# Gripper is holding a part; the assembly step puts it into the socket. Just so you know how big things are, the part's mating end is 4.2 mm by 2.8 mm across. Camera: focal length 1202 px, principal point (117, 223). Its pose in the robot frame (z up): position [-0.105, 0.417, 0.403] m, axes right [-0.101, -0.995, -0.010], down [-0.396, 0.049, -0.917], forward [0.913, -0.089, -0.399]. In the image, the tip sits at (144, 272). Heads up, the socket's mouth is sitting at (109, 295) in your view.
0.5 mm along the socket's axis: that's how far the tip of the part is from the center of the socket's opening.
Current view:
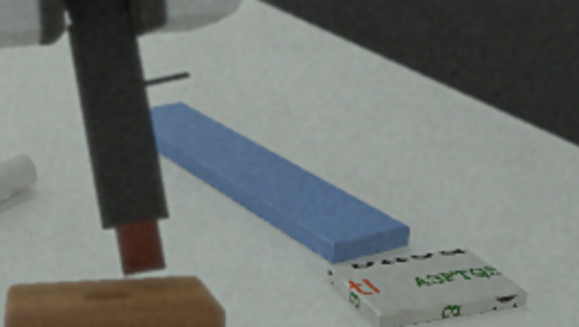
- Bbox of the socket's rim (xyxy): [82, 291, 135, 299]
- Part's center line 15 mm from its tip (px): (118, 122)
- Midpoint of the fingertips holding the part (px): (97, 36)
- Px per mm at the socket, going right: 11.0
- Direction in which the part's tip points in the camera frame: [0.17, 0.98, -0.05]
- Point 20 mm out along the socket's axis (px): (100, 74)
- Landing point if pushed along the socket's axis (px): (145, 277)
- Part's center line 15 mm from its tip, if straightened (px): (139, 119)
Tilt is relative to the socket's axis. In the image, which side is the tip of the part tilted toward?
Right
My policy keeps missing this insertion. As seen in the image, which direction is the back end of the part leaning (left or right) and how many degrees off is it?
Left, 8 degrees
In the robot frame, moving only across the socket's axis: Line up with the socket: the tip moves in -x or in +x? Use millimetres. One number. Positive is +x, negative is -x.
-7.7
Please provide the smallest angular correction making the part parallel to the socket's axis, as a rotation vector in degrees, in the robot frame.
[7, -11, -2]
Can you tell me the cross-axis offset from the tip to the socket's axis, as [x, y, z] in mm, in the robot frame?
[-7.7, 4.2, 2.2]
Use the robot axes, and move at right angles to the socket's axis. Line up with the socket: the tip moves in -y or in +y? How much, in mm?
4.2 mm +y
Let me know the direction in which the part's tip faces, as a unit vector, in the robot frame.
[-0.46, -0.12, -0.88]
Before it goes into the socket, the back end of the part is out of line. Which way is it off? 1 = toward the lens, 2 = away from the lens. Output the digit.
2
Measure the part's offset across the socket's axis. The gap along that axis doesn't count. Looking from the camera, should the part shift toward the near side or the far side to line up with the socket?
Near side
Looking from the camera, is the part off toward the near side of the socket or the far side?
Far side
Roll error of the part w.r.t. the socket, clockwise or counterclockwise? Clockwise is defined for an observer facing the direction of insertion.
Clockwise
